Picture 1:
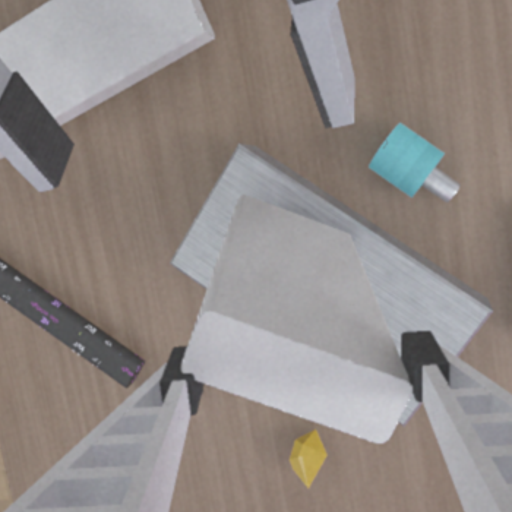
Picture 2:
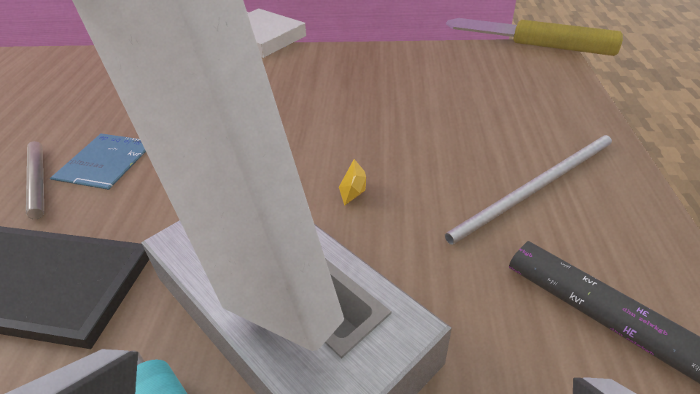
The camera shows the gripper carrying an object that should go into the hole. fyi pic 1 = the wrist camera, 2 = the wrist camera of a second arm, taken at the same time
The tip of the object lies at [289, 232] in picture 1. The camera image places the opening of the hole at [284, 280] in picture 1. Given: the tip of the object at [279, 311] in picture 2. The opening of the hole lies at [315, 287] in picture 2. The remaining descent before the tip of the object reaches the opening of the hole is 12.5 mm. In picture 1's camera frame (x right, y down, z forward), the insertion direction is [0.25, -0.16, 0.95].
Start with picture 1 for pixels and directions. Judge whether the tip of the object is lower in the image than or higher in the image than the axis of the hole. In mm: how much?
Higher, 20.6 mm

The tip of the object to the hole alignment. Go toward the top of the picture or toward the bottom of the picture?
Down

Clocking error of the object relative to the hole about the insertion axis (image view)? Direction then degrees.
CCW 11 deg

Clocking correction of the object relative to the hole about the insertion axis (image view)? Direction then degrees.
CW 11 deg

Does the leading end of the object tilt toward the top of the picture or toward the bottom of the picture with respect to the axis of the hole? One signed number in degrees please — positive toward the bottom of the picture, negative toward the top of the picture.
-8

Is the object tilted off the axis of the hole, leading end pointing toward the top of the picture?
Yes

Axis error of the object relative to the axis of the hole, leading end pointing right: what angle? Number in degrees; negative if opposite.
-13

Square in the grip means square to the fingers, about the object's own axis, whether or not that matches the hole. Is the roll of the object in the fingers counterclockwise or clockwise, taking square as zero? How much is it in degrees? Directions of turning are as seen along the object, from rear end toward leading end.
Clockwise, 25 deg
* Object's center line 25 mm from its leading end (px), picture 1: [290, 250]
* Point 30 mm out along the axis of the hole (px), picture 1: [266, 293]
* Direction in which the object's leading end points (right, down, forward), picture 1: [0.03, -0.31, 0.95]
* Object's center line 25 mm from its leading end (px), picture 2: [255, 252]
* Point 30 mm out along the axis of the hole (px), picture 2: [307, 232]
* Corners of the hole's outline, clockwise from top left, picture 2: [260, 266], [293, 243], [375, 311], [341, 341]
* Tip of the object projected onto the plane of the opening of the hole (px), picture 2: [284, 332]
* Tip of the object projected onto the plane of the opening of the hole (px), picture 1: [296, 229]

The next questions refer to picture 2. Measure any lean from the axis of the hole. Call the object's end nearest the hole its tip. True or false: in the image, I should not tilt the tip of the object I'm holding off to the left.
False
